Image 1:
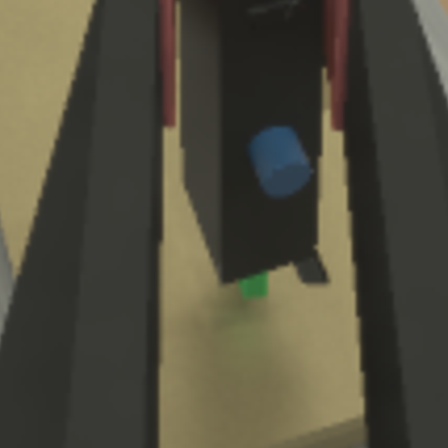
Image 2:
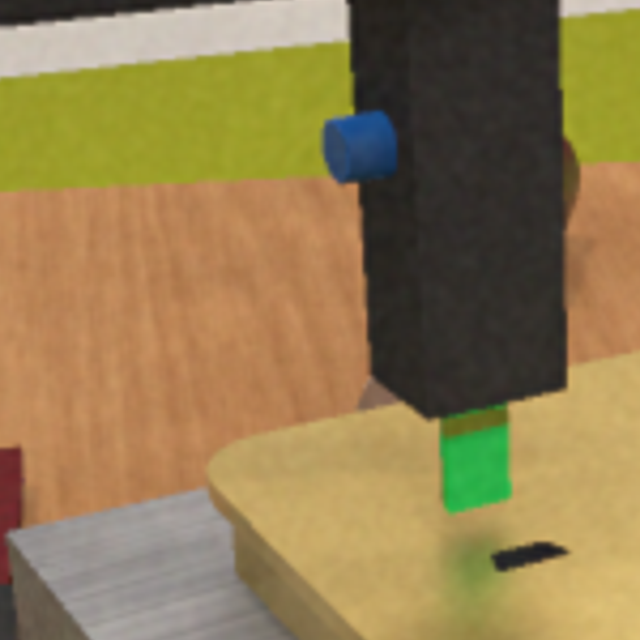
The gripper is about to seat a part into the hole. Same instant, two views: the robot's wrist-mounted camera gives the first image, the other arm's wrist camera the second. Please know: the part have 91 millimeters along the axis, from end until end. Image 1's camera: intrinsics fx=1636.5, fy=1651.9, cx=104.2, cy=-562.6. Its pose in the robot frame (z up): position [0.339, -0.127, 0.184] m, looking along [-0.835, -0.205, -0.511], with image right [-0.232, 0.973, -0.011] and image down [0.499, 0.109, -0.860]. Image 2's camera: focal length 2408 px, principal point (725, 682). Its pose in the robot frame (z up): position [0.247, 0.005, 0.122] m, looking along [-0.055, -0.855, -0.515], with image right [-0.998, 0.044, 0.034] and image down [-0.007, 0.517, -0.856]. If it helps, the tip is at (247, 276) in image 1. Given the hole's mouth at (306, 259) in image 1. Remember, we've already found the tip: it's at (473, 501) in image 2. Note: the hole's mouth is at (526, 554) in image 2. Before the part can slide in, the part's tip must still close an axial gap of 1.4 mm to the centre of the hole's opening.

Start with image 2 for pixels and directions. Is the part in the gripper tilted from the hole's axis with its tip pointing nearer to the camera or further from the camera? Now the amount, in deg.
Nearer, 1°
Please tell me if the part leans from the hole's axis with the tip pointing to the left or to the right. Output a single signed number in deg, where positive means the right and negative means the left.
1
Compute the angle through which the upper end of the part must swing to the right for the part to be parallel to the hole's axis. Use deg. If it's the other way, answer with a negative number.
1
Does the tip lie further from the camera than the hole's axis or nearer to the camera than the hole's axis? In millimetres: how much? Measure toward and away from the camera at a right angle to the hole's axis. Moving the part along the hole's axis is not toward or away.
Further, 4.9 mm
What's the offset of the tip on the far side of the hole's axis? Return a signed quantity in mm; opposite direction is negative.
4.9
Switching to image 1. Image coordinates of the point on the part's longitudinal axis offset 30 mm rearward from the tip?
(249, 43)
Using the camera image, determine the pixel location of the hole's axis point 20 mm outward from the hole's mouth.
(318, 109)
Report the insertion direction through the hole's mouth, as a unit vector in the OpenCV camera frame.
[0.01, 0.86, 0.51]
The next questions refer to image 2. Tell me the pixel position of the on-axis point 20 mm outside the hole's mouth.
(524, 258)
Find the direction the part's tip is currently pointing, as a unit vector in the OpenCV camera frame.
[-0.01, 0.87, 0.50]
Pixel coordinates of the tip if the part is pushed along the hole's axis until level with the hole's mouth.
(473, 520)
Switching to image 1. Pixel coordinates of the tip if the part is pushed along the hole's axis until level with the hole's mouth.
(246, 286)
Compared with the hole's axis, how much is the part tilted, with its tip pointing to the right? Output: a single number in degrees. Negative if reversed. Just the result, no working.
1
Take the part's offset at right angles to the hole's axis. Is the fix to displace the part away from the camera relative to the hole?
Yes
